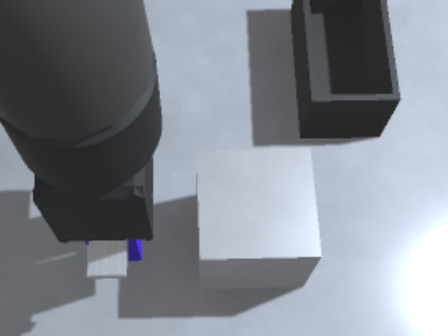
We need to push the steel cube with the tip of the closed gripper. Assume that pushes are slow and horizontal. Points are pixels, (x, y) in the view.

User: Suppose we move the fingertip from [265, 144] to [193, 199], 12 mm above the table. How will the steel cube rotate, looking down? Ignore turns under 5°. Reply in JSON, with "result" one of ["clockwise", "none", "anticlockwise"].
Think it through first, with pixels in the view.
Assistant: In the view, it goes mostly left.
The center of mass is at [252, 222]. Projected to the push's height, it's at [249, 232].
The push's line passes above the center of mass.
Pushing left, above the center of mass, turns it counterclockwise.
Answer: {"result": "anticlockwise"}
